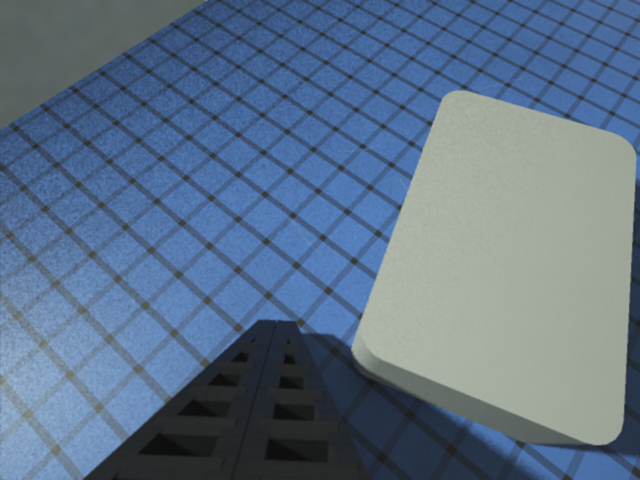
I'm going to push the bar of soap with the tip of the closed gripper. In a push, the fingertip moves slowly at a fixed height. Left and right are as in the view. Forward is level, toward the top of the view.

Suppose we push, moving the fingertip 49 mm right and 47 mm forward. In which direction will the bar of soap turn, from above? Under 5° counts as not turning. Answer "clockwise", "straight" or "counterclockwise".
clockwise
